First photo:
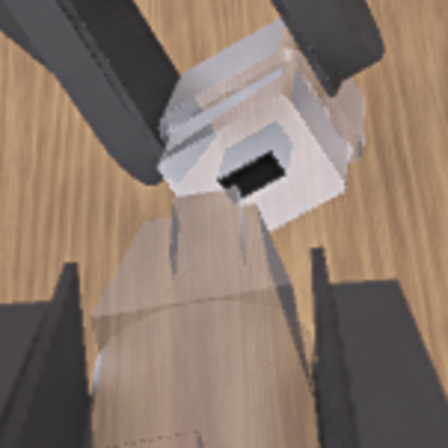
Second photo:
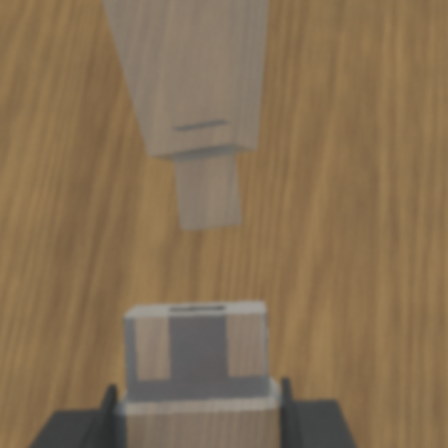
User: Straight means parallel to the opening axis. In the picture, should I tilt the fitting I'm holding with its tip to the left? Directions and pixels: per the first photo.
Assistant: No
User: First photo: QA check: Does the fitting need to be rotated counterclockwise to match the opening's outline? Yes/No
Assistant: Yes
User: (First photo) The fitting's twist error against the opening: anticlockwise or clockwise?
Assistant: The twist error is clockwise.
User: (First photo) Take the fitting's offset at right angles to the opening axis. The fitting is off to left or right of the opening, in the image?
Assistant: Left
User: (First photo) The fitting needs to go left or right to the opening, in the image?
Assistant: Right
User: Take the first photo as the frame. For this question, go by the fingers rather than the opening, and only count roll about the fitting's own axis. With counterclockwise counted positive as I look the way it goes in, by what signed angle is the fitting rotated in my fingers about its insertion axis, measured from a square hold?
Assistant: 7°
